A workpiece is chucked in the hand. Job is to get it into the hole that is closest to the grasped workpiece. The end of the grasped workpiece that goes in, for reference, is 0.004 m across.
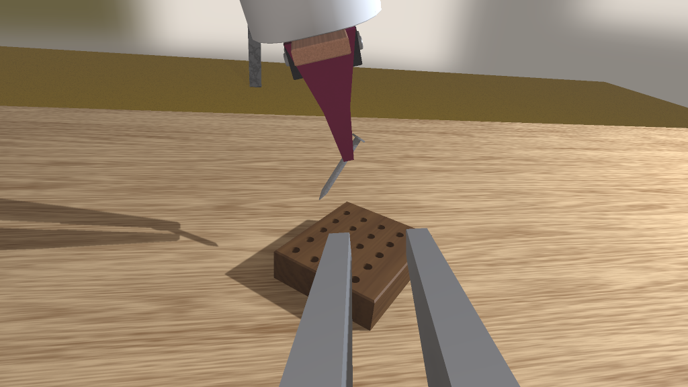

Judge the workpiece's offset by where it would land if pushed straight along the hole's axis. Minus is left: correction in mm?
3 mm
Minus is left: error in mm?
-3 mm
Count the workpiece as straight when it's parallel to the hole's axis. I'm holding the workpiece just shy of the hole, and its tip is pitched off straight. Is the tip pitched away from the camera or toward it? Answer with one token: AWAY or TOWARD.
TOWARD
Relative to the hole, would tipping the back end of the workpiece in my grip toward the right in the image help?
No
